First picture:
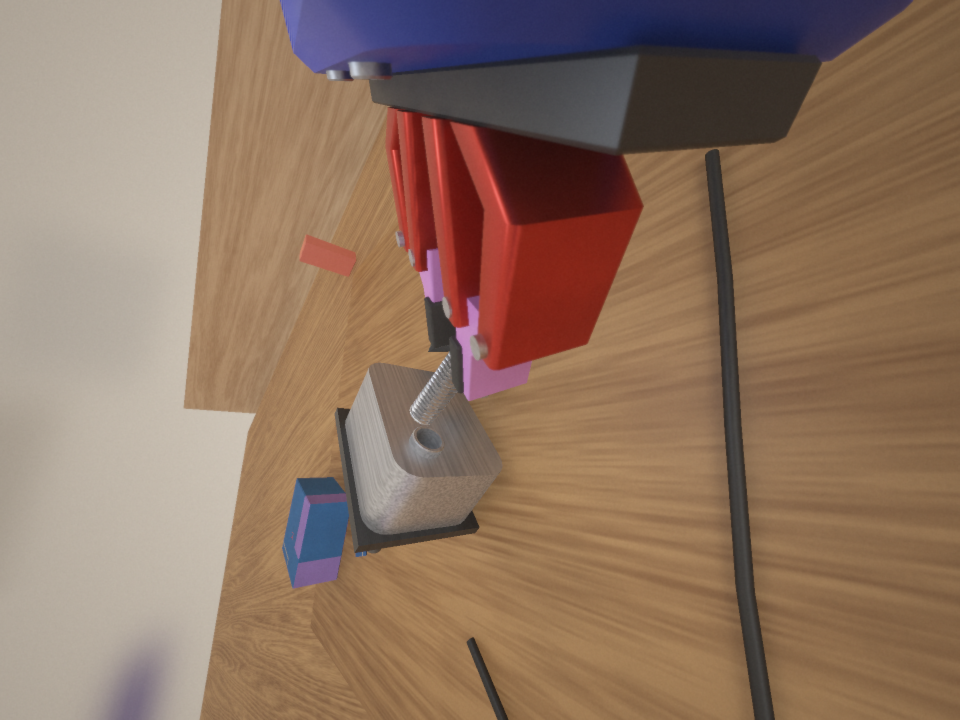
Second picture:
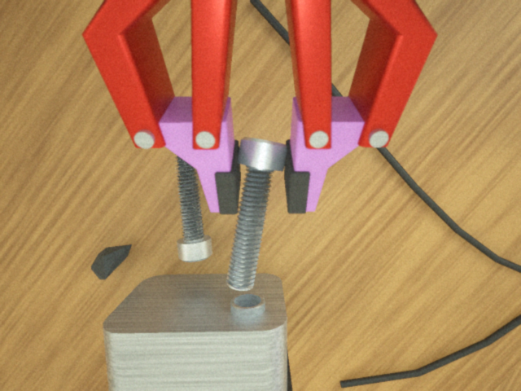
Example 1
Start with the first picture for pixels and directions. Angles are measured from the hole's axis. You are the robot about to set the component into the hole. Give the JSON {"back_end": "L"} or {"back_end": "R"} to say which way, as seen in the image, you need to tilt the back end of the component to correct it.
{"back_end": "L"}

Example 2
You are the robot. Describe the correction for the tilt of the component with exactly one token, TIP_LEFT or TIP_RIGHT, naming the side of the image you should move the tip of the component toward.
TIP_RIGHT

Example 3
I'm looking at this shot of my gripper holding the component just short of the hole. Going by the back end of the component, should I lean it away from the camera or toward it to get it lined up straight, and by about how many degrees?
Away from the camera, 9°

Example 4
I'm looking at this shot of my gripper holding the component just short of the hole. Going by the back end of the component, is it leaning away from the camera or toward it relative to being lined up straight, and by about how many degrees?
Toward the camera, 9°

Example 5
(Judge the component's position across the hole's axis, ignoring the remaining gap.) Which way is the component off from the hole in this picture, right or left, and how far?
Left, 7 mm

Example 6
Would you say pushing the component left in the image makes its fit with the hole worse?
Yes

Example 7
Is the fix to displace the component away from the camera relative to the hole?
Yes

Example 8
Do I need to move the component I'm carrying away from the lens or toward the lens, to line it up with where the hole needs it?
I need to move it away from the lens.

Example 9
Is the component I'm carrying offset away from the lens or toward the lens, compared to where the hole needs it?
It's offset toward the lens.
